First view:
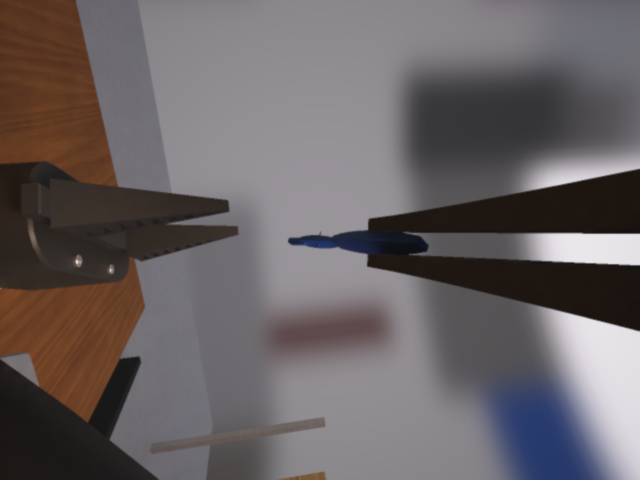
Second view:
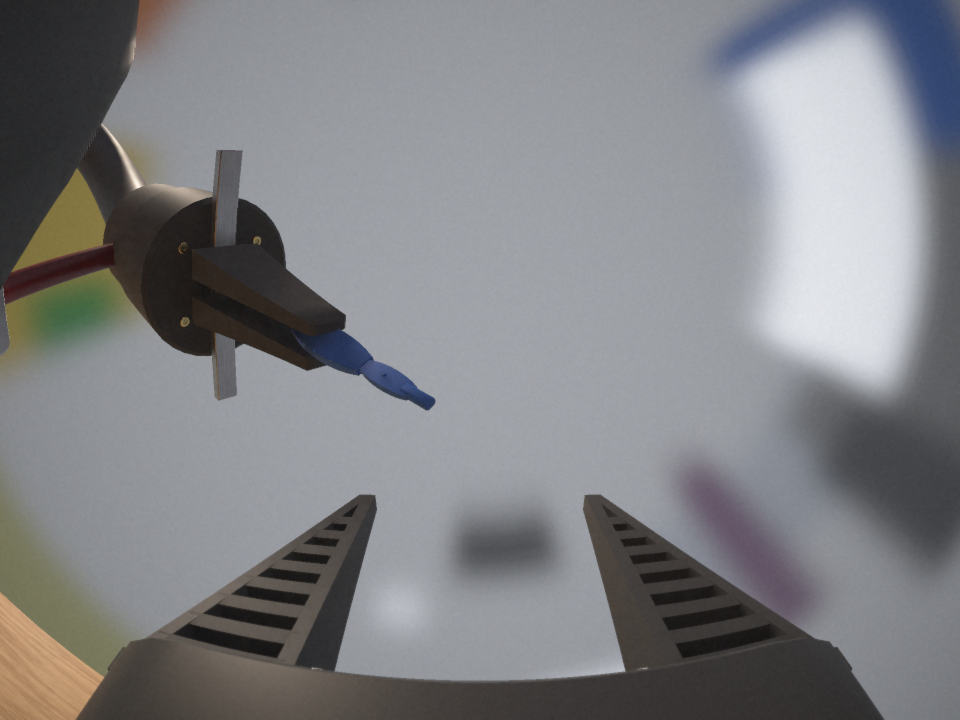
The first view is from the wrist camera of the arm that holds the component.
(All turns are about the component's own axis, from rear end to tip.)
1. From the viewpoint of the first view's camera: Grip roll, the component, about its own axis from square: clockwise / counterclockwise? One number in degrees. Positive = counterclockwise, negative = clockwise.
-27
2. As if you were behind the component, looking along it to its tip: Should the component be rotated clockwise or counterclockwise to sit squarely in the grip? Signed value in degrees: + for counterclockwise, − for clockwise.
27
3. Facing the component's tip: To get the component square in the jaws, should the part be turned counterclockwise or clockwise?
Clockwise
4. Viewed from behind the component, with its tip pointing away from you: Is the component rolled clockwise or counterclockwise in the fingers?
Clockwise
